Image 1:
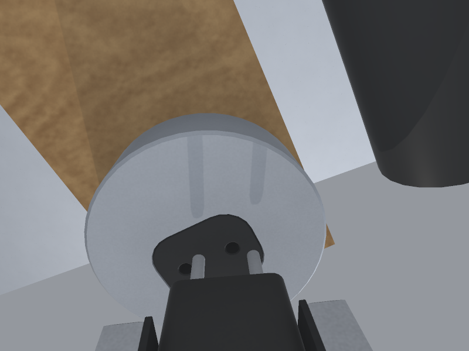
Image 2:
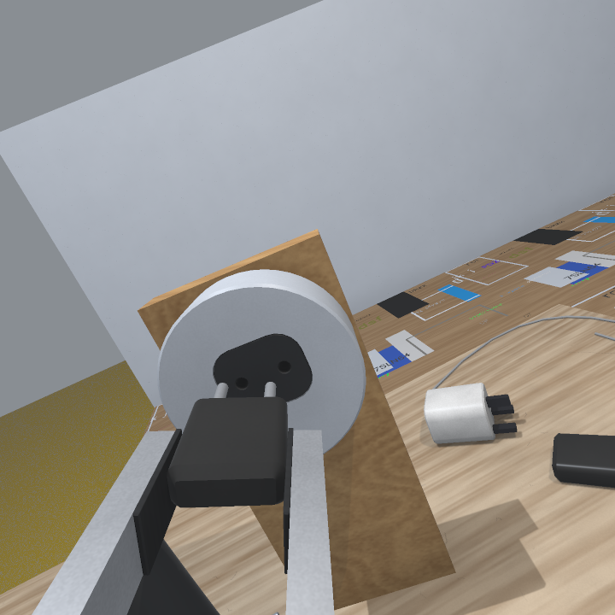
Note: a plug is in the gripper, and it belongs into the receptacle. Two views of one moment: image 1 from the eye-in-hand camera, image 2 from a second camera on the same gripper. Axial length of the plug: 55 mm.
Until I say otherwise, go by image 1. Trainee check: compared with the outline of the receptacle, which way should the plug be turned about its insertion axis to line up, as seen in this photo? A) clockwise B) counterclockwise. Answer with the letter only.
B
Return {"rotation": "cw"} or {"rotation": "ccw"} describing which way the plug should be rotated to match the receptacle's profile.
{"rotation": "ccw"}
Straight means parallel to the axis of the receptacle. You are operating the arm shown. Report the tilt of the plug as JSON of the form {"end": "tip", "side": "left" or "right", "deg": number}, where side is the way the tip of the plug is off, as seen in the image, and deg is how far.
{"end": "tip", "side": "right", "deg": 2}
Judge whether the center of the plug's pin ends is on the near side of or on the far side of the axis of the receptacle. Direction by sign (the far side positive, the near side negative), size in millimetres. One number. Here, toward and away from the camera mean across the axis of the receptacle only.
-3.2
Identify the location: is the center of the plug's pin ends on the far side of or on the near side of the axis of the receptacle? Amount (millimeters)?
3.2 mm to the near side
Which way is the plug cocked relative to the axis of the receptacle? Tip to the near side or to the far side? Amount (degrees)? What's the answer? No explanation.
3° to the far side
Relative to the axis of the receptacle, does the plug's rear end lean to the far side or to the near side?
Near side
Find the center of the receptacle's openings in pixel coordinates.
[209, 259]
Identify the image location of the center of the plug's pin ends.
[225, 256]
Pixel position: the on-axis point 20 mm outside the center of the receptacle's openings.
[210, 301]
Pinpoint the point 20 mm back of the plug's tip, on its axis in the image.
[228, 297]
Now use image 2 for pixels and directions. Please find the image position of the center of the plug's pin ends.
[246, 386]
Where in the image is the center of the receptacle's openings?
[262, 375]
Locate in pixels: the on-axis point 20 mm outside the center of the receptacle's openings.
[257, 401]
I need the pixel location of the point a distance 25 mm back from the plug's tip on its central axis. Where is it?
[239, 425]
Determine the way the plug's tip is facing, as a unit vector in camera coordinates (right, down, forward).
[-0.04, -0.34, 0.94]
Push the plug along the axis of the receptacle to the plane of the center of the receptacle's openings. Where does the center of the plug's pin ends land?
[248, 382]
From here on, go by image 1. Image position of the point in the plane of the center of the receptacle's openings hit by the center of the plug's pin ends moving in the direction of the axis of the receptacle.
[225, 250]
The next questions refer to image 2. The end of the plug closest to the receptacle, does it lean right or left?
It leans left.
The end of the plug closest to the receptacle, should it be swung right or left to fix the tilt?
It should be swung right.
